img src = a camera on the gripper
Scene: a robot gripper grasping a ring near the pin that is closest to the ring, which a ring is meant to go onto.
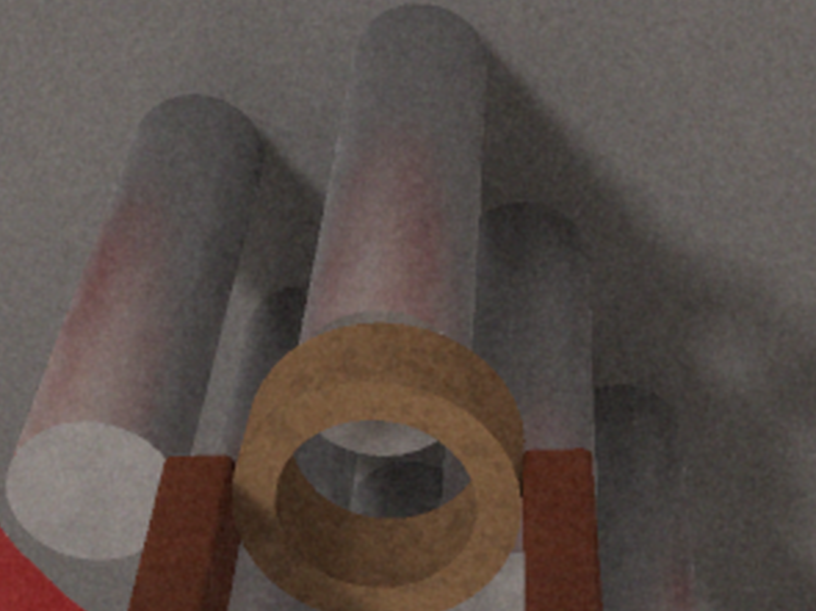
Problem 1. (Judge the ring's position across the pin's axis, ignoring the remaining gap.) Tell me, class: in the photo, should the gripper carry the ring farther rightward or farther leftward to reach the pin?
It should carry it farther leftward.
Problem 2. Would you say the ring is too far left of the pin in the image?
No
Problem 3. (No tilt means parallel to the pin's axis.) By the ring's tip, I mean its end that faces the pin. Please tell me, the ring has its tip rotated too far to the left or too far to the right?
Too far to the right.
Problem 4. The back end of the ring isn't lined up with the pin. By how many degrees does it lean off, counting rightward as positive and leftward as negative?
-2°
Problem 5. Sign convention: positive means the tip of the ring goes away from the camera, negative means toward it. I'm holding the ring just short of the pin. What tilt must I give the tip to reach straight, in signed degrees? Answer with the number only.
-2
